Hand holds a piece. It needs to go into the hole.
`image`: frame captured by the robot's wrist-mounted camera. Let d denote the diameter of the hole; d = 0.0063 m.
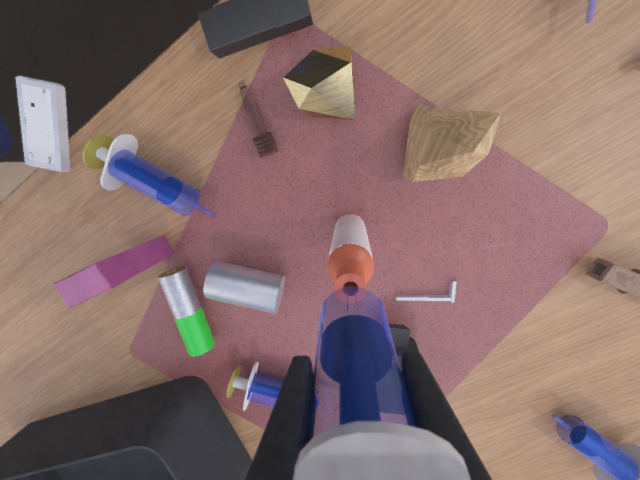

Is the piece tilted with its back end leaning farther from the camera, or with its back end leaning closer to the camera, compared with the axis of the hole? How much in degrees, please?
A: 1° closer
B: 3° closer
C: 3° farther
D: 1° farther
C
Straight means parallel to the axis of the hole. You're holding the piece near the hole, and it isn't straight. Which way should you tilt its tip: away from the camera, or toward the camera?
away
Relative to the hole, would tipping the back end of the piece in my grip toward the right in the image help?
No
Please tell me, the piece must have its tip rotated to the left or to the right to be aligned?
To the right.
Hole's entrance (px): (350, 288)
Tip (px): (350, 288)
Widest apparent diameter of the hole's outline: 16 px
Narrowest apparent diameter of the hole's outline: 15 px
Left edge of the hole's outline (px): (342, 288)
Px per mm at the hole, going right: 2.6
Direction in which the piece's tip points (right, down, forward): [0.07, -0.32, 0.94]
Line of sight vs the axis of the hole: 26°
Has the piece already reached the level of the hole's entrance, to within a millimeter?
Yes
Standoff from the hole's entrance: 0.2 mm
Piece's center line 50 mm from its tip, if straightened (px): (351, 386)
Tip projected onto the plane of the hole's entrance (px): (350, 288)
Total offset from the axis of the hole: 0.1 mm
